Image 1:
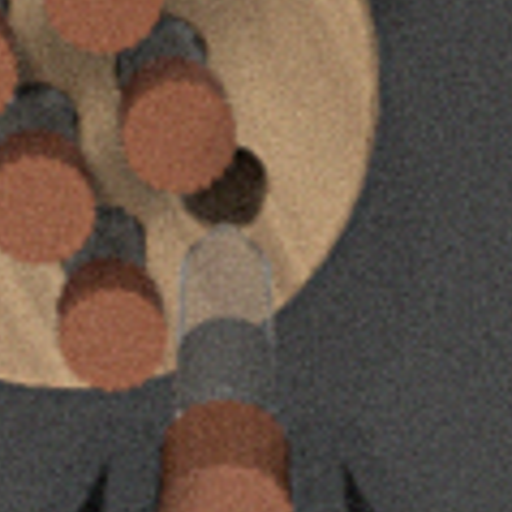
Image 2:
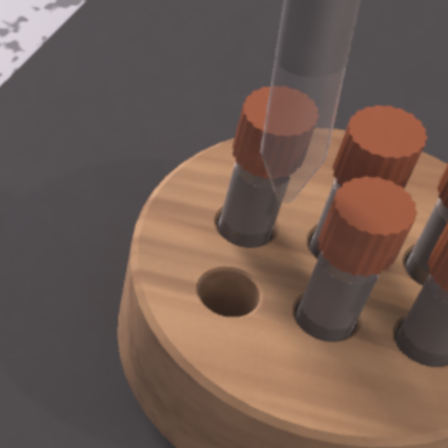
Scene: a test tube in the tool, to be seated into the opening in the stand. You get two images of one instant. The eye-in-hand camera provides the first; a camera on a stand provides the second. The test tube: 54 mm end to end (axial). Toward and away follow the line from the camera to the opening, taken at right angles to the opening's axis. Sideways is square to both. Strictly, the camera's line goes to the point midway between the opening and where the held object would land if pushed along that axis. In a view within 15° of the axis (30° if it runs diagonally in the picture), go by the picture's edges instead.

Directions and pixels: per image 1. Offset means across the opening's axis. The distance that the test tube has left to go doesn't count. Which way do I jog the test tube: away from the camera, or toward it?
away
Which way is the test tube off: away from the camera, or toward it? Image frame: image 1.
toward
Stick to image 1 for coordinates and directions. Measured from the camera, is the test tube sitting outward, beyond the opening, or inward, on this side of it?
Inward
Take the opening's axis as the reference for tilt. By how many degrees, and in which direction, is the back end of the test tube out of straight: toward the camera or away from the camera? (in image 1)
8°, away from the camera
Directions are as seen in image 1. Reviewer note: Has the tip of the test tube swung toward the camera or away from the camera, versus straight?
The tip has swung 8° toward the camera.
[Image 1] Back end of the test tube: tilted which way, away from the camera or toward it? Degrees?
Away from the camera, 8°
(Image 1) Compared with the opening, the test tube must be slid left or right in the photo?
Right
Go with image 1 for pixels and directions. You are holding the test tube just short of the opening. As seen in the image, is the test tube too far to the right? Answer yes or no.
No
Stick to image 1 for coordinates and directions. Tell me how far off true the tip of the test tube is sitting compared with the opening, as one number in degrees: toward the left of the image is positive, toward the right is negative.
-8°
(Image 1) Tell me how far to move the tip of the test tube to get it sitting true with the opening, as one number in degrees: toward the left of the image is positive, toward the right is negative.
8°
